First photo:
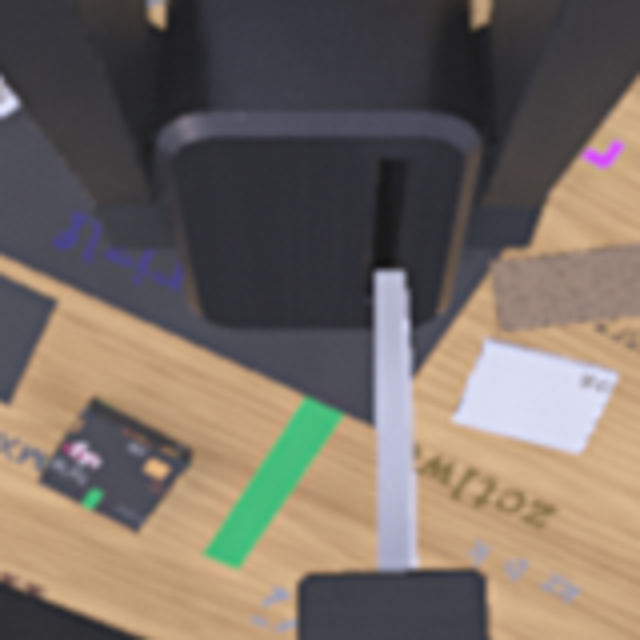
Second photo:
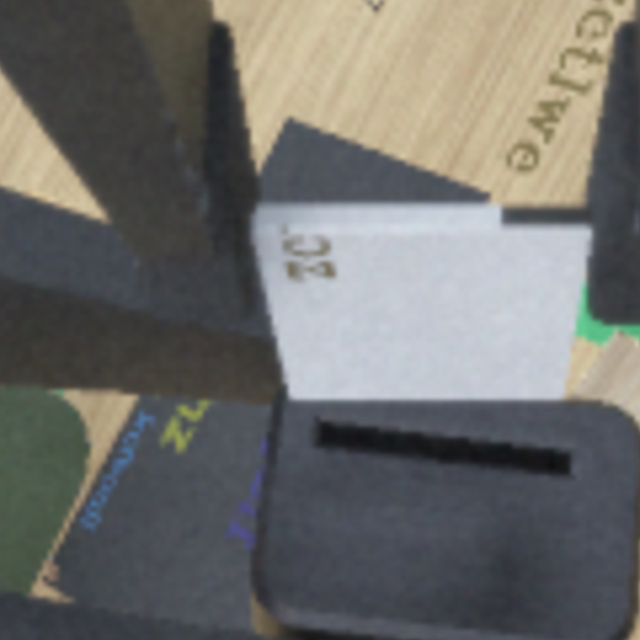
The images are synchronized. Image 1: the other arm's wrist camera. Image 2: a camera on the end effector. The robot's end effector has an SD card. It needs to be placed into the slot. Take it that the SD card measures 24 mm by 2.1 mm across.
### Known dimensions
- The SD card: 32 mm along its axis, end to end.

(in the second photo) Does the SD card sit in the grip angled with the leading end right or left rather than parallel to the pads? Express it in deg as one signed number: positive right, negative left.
1
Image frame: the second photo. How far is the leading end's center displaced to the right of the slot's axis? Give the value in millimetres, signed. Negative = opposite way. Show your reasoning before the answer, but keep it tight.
Leading end at (426, 389), slot at (446, 445)
Gap along the axis ≈ 12.0 mm
Pushed straight in, it lands at (417, 438)
Its miss has a component of 30.0 px left
Scale that way ≈ 10.51 px/mm
Offset = 30.0 / 10.51 = 2.9 mm
Answer: -2.9
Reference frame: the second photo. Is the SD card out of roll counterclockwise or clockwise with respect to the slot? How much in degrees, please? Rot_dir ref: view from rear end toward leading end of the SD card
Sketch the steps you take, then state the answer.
Across its leading end, its midline runs from (291, 389) to (562, 389)
Matched to the slot, that would run from (292, 377) to (562, 401)
So it's rolled about 6° counterclockwise
Answer: 6° counterclockwise
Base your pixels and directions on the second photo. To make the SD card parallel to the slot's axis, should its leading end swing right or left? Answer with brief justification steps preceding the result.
Leading end at (426, 389)
30 mm back along its center line: (422, 230)
If it were straight, that would be at (456, 229)
The difference has a component of 33.5 px left
At about 13.96 px/mm, that's 33.5 / 13.96 = 2.4 mm
Its rear end leans asin(2.4 / 30) = 5° that way, so its leading end points right
Answer: left
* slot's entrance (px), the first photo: (387, 239)
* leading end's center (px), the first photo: (396, 349)
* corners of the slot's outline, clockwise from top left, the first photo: (379, 162), (409, 162), (393, 301), (368, 301)
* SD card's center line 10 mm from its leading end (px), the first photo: (398, 458)
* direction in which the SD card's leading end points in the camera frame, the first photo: [0.01, -0.89, 0.45]
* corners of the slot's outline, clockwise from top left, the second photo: (321, 418), (574, 448), (572, 472), (318, 442)
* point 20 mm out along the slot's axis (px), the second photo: (466, 361)
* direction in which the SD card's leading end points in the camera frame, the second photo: [0.01, 0.29, 0.96]
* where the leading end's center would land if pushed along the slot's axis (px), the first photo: (393, 222)
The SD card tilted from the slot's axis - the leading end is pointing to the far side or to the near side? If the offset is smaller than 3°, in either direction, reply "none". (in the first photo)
far side
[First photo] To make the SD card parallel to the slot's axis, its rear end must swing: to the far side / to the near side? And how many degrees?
5° to the far side
